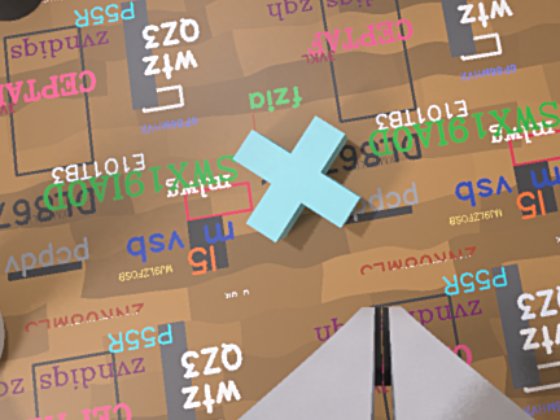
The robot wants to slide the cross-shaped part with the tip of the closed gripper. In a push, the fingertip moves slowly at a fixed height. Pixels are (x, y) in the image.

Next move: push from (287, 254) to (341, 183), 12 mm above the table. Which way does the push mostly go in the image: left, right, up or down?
up

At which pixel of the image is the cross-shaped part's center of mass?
(299, 178)

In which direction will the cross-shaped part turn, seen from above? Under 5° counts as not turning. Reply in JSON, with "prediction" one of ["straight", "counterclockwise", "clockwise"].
{"prediction": "counterclockwise"}
